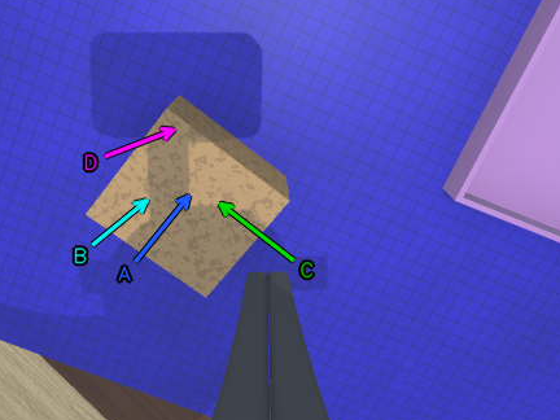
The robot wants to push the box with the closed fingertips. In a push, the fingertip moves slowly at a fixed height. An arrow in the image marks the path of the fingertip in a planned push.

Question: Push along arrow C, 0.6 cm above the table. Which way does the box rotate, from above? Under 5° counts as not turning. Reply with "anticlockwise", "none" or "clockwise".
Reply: none
